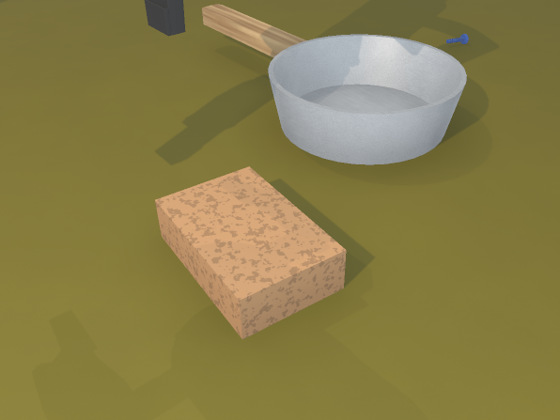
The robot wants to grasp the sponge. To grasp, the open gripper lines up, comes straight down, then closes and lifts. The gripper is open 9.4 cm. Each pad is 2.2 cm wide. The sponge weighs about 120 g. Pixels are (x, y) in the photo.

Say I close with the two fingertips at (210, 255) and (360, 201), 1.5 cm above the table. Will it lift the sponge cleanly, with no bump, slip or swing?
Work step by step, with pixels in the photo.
Way in: a finger hits the sponge at (216, 251).
Answer: No.
